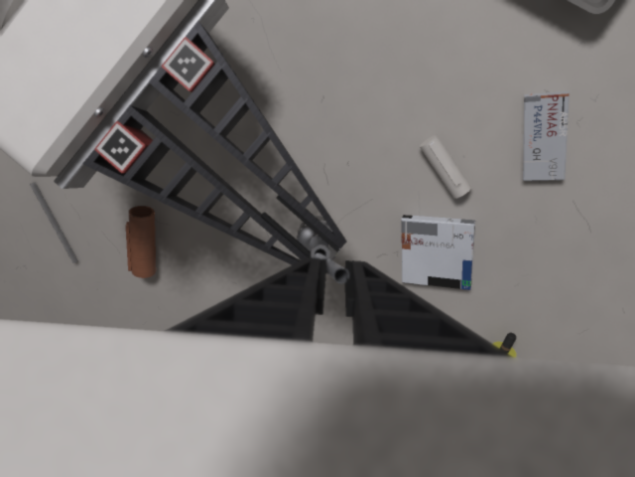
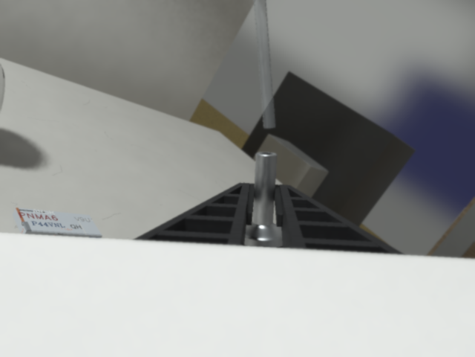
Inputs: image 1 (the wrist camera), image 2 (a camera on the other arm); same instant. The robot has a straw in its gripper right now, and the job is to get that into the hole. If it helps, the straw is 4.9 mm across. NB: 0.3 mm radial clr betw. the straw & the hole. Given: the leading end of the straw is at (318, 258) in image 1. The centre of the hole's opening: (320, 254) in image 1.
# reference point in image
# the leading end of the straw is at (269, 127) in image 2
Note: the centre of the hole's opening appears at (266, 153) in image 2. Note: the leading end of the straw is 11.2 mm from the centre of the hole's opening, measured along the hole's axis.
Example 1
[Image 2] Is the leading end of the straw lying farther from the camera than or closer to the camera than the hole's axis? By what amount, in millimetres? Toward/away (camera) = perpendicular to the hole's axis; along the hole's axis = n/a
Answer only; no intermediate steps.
1 mm closer
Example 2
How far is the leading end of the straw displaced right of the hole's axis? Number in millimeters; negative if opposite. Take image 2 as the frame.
1
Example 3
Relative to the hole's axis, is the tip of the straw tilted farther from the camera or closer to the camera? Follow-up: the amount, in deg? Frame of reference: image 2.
1 degree farther
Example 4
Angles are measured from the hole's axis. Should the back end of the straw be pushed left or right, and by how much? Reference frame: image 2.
Right, 7°
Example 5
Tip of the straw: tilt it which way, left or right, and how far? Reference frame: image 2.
7° to the left
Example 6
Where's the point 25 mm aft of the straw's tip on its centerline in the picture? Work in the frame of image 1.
(324, 263)
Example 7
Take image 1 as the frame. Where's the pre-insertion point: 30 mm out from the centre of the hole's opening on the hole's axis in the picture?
(322, 267)
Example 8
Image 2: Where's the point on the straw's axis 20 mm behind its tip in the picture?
(265, 78)
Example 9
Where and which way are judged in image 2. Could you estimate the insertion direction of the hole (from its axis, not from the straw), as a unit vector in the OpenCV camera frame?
[-0.04, 0.97, 0.24]
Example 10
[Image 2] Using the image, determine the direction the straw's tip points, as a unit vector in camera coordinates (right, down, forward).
[0.10, 0.96, 0.25]
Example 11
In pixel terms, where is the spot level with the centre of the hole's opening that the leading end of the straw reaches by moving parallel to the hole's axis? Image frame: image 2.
(268, 153)
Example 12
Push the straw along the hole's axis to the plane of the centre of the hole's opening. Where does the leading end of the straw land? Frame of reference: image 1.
(317, 254)
